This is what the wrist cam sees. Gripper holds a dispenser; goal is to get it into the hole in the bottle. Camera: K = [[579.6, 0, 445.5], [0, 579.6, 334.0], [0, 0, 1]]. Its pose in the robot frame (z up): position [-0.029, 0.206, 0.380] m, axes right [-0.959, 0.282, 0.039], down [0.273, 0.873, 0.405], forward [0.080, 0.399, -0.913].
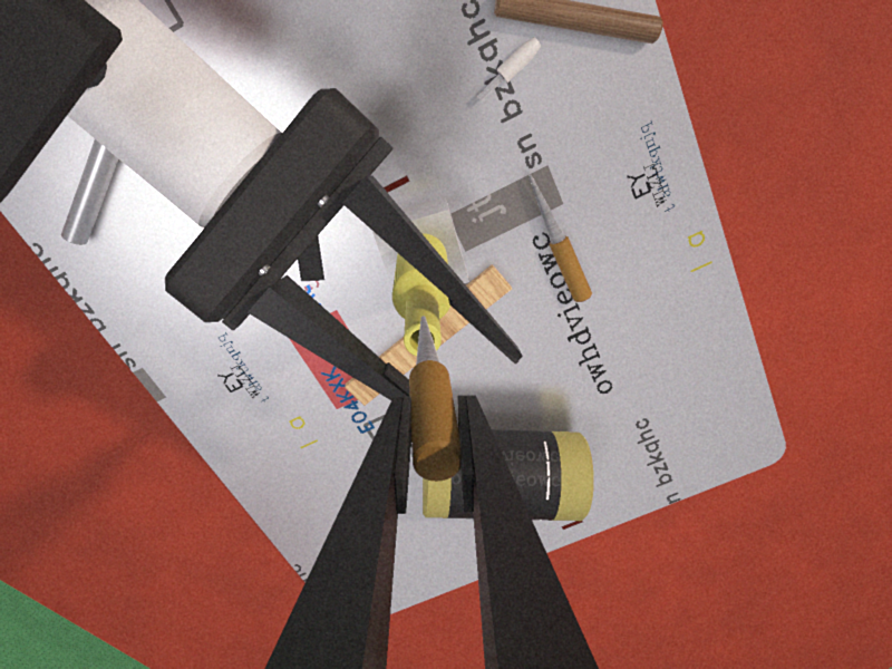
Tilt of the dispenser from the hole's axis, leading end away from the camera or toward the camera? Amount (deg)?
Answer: Toward, 2°
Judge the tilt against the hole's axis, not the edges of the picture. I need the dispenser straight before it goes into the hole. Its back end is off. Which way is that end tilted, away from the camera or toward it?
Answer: Away from the camera.
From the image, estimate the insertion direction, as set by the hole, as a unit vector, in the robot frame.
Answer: [0.00, 0.00, -1.00]
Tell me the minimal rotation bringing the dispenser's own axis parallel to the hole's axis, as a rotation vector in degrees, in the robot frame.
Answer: [3, 2, 0]
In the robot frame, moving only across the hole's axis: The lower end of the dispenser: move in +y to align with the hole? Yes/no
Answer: Yes
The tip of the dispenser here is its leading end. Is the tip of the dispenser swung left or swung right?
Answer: It's swung left.
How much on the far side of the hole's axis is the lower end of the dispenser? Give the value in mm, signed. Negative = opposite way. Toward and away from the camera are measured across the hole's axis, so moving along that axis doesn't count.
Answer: -10
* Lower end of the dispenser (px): (423, 318)
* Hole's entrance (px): (422, 340)
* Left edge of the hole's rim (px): (409, 340)
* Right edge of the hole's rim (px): (434, 340)
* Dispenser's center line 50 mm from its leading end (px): (430, 385)
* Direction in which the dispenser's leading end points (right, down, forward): [-0.08, -0.44, 0.90]
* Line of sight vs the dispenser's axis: 24°
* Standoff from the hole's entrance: 0 mm
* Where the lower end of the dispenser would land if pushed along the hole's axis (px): (423, 318)
